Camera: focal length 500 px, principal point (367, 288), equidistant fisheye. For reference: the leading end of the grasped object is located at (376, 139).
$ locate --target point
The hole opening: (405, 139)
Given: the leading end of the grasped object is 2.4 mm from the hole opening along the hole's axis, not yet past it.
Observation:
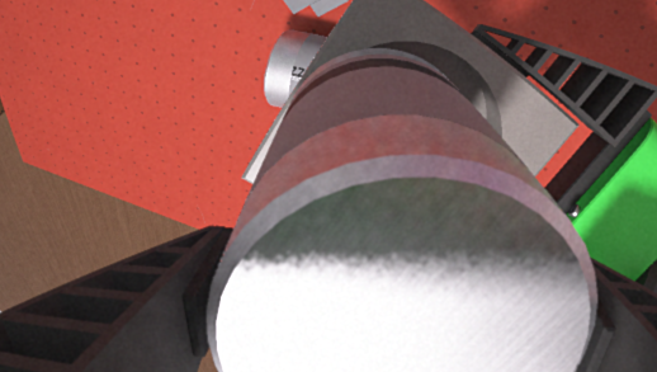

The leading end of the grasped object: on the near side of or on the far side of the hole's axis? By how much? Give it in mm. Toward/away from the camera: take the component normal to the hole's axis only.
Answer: Near side, 3 mm

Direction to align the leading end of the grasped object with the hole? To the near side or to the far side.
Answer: Far side

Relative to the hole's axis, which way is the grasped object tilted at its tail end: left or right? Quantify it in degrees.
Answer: Right, 1°

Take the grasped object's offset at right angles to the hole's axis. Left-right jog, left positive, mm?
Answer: -9 mm

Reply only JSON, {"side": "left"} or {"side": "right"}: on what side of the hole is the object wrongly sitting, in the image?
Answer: {"side": "left"}

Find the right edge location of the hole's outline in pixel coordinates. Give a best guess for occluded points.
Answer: (501, 123)

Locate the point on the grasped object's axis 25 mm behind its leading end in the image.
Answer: (381, 167)

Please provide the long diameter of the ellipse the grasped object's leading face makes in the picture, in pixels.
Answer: 172 px

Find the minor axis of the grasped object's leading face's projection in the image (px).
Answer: 161 px

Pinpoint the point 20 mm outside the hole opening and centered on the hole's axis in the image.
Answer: (411, 160)

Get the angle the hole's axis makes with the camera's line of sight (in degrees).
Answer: 18°

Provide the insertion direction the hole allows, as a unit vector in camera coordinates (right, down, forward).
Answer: [-0.02, -0.57, 0.82]

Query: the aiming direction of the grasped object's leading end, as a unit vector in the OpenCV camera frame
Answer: [-0.03, -0.57, 0.82]

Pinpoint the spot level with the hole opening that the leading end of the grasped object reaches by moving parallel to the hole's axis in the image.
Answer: (376, 136)
